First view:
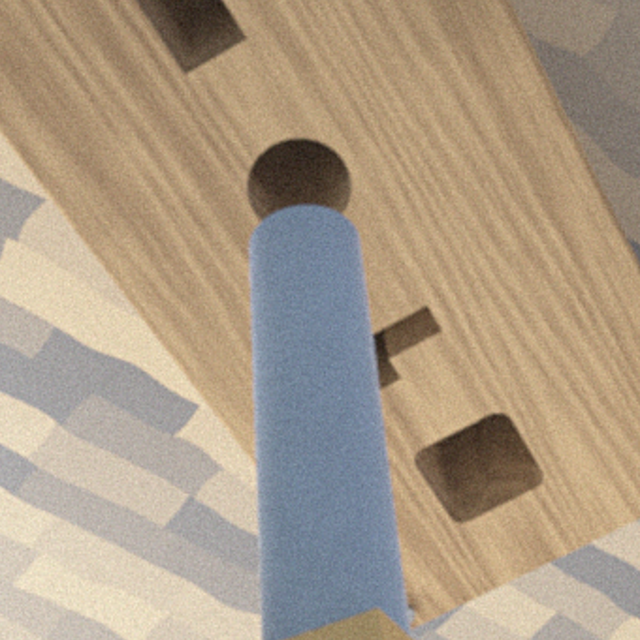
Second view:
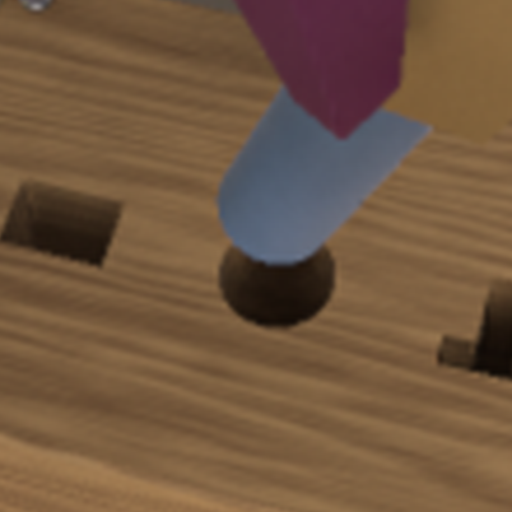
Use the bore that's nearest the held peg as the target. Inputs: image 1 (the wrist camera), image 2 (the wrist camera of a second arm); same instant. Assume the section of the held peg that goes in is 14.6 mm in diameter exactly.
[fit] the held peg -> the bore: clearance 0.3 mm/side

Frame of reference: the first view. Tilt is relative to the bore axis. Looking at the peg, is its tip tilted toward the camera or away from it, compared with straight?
toward
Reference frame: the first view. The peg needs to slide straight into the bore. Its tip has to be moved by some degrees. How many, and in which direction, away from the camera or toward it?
18 degrees, away from the camera.
